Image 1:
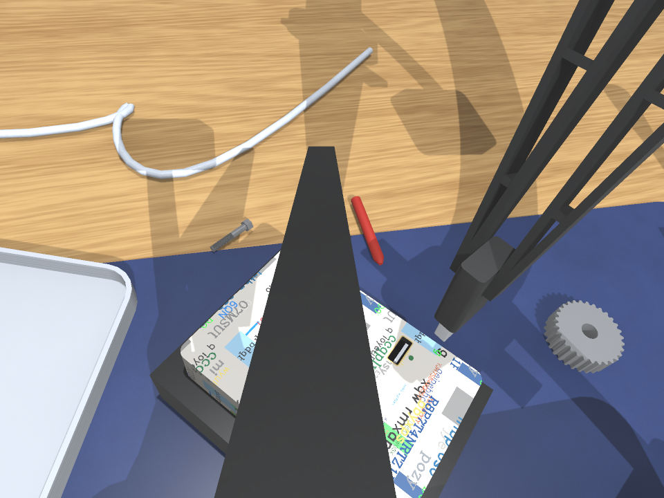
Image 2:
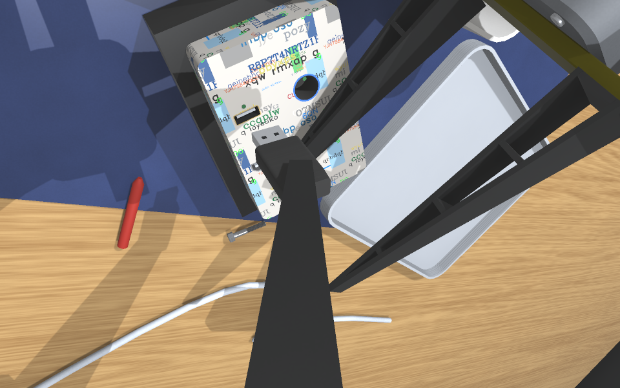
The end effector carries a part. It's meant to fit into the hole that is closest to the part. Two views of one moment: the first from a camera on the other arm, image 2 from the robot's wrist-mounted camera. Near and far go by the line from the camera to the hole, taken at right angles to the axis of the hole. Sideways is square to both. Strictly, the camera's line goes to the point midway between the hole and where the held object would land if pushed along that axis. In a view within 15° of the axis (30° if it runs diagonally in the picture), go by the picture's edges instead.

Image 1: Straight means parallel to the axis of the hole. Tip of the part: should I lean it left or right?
Left.

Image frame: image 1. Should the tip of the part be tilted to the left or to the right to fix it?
The tip should be tilted to the left.

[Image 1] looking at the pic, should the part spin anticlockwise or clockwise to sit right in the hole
anticlockwise

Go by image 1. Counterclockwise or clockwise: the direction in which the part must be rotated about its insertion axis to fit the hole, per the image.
counterclockwise

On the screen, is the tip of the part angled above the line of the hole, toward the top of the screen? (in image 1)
No

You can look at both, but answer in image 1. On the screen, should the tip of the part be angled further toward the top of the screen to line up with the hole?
Yes

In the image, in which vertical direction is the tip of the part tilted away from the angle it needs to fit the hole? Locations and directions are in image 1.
Down

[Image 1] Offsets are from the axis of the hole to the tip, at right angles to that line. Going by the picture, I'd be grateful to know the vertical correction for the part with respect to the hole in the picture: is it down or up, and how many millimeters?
Up, 5 mm

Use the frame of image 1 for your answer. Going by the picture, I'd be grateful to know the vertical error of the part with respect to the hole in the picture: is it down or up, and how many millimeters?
Down, 5 mm

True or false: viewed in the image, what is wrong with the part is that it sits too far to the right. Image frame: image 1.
True

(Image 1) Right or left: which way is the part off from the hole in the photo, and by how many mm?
Right, 9 mm
